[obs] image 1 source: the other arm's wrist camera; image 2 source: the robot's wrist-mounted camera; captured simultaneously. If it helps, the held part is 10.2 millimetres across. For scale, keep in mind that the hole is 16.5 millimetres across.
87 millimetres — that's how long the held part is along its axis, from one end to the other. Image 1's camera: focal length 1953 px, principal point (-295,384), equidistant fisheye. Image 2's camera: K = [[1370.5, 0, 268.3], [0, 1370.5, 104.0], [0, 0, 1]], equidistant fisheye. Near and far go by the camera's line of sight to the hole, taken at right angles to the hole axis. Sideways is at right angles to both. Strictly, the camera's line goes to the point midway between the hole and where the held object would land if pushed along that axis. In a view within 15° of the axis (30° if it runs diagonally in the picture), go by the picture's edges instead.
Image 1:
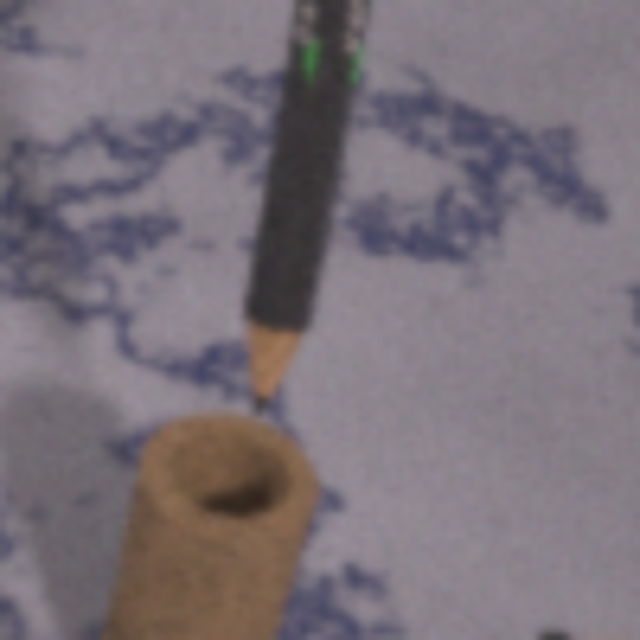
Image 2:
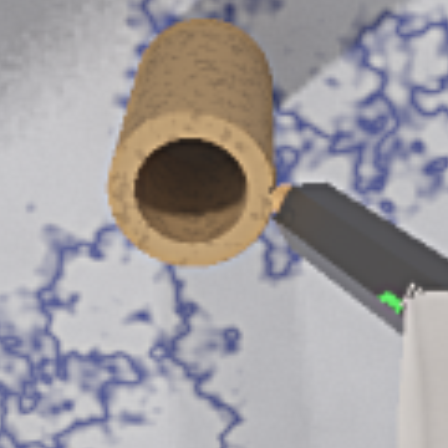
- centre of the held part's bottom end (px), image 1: (258,414)
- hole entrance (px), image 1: (230,473)
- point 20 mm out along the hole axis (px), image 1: (258,359)
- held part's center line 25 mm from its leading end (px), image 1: (292,240)
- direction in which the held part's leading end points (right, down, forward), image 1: [-0.08, 0.92, 0.38]
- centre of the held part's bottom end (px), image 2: (272,190)
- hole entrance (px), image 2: (191,191)
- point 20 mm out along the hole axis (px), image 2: (184,248)
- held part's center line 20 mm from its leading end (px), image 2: (326,227)
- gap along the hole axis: 1 mm
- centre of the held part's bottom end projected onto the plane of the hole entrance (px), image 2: (272,187)
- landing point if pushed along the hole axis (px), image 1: (257,419)

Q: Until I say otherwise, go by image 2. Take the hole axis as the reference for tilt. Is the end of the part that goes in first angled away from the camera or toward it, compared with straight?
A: away

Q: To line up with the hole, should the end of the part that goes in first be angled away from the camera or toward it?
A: toward

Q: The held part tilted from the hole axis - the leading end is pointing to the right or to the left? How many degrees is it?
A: 19° left

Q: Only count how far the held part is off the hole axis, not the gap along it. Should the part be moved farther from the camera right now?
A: Yes

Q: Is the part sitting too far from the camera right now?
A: No
